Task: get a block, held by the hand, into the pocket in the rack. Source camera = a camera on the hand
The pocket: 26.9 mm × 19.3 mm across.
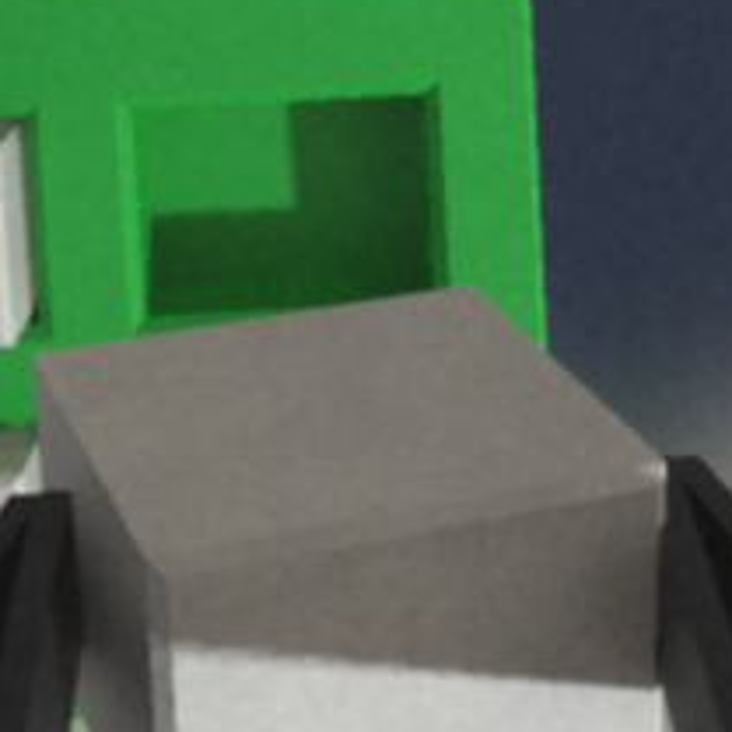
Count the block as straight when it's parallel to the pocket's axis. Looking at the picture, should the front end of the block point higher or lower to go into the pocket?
lower

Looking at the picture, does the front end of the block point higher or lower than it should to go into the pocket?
higher

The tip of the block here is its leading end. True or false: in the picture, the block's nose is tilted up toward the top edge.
True

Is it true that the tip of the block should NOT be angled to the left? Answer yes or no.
yes

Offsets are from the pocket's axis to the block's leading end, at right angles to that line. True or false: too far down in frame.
False
